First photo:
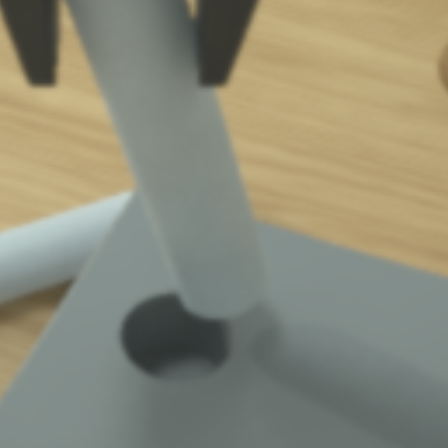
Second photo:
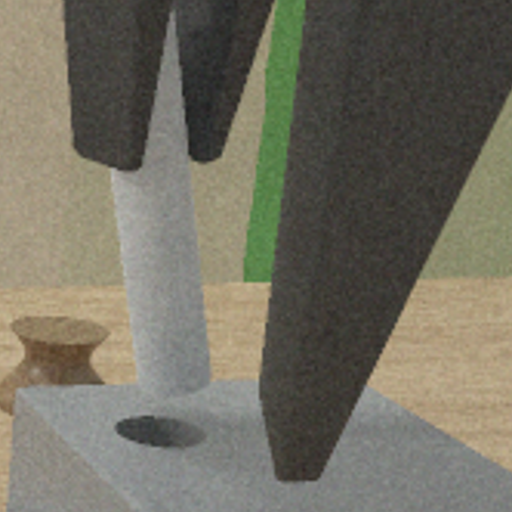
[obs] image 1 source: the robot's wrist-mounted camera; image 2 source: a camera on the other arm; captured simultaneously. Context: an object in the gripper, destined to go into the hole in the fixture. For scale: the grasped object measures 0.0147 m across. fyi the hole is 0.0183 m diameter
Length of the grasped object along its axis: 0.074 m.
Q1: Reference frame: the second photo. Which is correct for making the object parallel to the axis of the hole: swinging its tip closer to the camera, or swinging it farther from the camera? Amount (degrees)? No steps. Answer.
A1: Closer, 13°

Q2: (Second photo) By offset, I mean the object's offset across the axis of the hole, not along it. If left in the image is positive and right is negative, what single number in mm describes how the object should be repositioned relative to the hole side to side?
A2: +2 mm

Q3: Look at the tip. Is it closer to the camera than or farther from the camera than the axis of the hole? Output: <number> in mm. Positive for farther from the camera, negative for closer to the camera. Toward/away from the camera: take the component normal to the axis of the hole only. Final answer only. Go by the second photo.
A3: 8

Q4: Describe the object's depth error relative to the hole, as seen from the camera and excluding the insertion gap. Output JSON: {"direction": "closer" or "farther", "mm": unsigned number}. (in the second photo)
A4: {"direction": "farther", "mm": 8}

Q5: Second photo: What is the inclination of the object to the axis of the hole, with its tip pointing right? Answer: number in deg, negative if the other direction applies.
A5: 11
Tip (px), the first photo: [224, 281]
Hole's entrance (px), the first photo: [177, 335]
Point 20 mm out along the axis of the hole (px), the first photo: [183, 251]
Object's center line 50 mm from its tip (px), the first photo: [137, 31]
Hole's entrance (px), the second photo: [160, 431]
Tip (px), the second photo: [174, 378]
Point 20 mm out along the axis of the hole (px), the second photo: [171, 333]
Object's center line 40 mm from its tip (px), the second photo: [153, 193]
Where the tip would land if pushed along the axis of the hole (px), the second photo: [170, 419]
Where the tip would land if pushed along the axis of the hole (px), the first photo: [220, 316]
